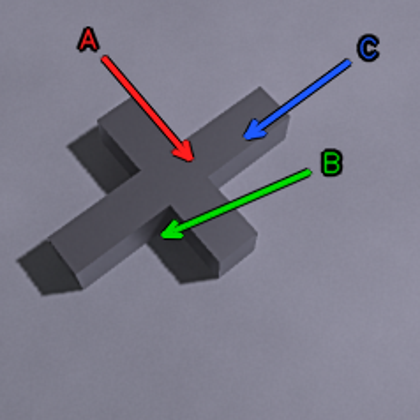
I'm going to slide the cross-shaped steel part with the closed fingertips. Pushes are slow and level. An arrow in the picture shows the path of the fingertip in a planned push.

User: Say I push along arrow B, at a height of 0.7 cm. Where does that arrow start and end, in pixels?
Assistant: From (308, 172) to (164, 234)

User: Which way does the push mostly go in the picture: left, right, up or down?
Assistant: left

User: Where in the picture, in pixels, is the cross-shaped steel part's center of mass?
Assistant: (174, 184)

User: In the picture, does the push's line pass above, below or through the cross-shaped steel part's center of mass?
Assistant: Below it

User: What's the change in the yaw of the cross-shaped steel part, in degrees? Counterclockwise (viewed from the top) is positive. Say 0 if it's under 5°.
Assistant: -40
